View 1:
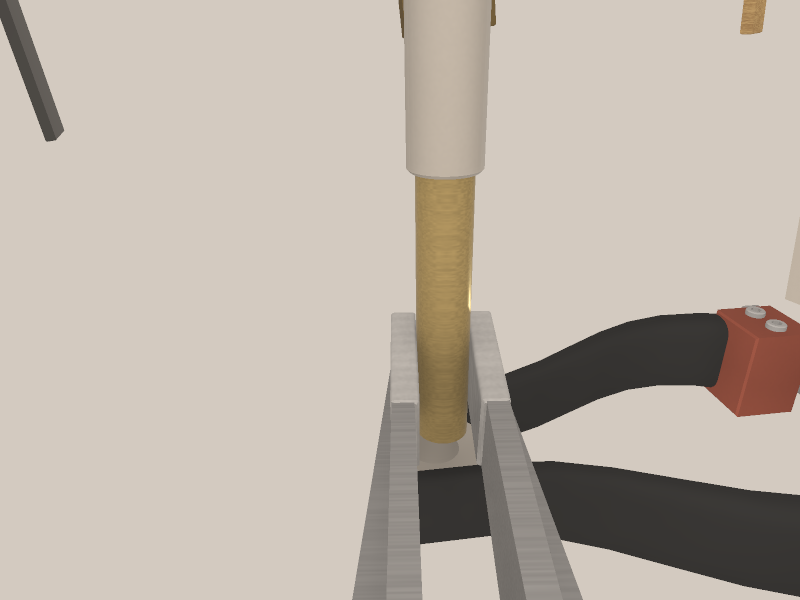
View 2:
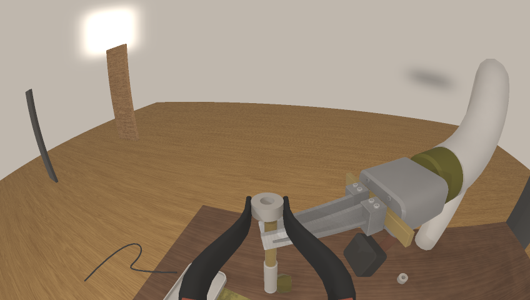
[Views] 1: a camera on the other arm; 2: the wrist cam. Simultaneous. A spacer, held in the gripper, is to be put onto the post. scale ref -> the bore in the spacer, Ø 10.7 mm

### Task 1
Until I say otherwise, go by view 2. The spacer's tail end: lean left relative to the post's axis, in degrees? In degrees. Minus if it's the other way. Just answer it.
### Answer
0
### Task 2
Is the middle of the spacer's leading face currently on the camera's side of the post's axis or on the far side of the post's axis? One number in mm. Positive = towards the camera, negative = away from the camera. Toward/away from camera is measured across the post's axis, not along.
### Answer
-1
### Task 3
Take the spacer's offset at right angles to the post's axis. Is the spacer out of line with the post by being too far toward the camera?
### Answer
No
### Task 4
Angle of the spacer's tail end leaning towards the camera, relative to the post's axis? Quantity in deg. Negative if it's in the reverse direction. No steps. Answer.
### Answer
-1
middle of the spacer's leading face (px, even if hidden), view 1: [434, 447]
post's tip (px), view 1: [441, 427]
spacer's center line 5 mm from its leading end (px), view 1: [433, 465]
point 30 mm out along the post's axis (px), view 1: [440, 534]
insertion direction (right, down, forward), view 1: [-0.02, -0.90, -0.43]
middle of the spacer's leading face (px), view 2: [267, 212]
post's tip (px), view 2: [270, 220]
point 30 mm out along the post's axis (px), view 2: [270, 187]
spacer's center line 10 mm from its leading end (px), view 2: [267, 201]
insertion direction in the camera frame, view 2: [0.01, 0.95, 0.31]
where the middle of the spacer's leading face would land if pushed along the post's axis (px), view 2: [267, 219]
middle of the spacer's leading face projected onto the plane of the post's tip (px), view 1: [434, 420]
